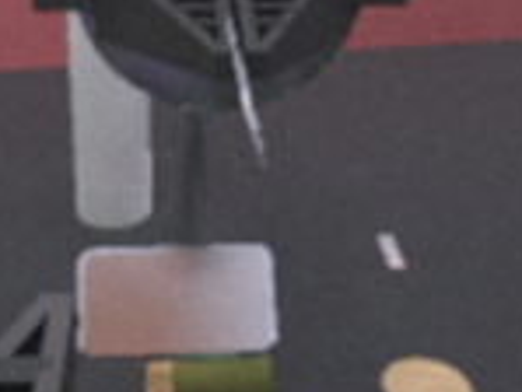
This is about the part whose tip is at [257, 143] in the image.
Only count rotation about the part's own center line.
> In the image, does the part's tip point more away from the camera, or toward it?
toward
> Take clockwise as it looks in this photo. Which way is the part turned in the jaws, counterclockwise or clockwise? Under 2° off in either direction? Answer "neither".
counterclockwise
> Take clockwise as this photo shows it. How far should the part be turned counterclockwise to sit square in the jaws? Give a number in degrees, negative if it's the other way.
-16.8
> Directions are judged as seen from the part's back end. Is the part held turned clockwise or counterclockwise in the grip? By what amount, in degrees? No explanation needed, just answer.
16.8° clockwise
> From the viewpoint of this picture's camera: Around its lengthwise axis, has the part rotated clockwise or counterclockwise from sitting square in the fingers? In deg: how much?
16.8° counterclockwise
